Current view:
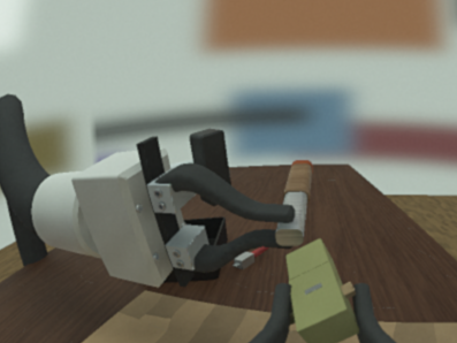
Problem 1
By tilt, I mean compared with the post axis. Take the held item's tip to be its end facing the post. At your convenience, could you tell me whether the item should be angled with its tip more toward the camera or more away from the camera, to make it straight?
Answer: Toward
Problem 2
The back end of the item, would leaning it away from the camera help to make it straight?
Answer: Yes
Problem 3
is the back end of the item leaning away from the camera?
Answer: no
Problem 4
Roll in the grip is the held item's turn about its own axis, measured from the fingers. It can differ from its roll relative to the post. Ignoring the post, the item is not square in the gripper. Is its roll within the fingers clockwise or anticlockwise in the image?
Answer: Anticlockwise
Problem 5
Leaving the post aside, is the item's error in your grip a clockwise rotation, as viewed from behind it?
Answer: No
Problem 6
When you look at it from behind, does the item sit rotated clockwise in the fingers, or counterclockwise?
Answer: counterclockwise
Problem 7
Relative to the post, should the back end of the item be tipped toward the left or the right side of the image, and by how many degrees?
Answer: Toward the left side, 10 degrees
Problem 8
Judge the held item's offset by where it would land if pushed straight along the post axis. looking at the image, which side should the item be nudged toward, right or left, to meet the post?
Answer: left
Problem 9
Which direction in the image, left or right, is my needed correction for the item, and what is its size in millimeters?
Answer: Left, 11.2 mm
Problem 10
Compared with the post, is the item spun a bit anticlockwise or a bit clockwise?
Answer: anticlockwise
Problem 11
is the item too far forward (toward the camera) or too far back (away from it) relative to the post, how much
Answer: too far back, 4.0 mm
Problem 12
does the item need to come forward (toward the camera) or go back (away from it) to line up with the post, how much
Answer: forward, 4.0 mm
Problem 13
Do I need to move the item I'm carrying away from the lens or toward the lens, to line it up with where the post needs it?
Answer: I need to move it toward the lens.
